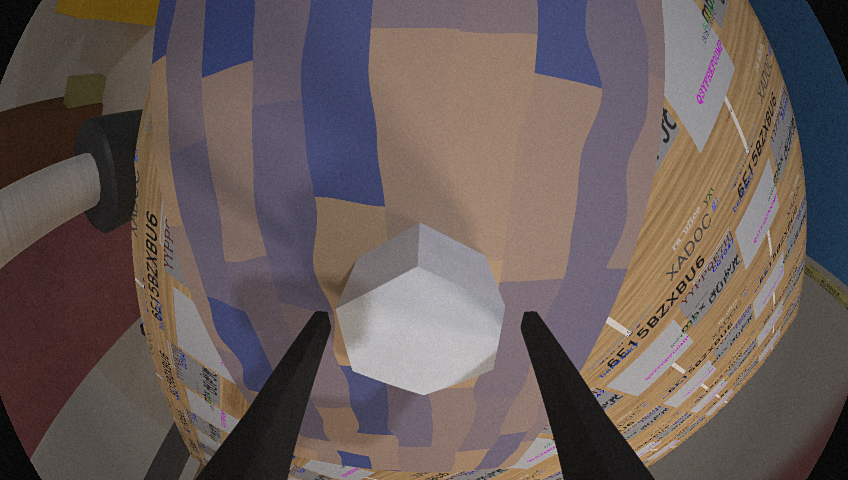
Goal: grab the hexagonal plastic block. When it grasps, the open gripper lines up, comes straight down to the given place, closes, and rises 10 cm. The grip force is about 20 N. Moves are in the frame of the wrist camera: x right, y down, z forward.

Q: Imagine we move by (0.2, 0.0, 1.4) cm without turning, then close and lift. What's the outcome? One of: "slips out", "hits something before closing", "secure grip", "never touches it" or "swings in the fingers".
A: secure grip
